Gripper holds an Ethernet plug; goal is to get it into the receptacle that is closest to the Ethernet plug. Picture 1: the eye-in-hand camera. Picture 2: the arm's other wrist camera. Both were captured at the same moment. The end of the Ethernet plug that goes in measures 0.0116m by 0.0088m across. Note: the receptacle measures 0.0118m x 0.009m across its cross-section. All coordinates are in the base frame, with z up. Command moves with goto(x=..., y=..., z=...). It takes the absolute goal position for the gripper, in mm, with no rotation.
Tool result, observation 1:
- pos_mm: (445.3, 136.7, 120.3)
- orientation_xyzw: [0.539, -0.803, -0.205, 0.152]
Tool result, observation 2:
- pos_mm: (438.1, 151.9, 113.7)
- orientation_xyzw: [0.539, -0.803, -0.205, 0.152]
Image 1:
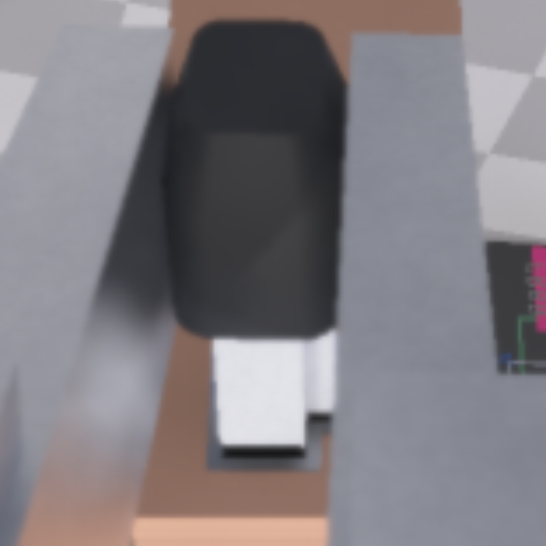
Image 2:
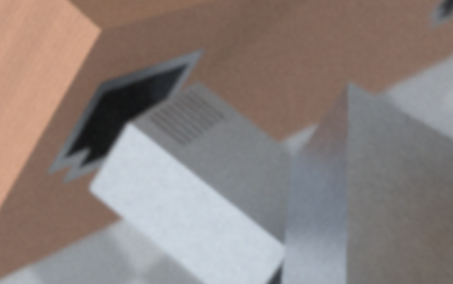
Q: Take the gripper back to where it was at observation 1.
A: goto(x=445.3, y=136.7, z=120.3)

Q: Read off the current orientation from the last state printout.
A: [0.539, -0.803, -0.205, 0.152]
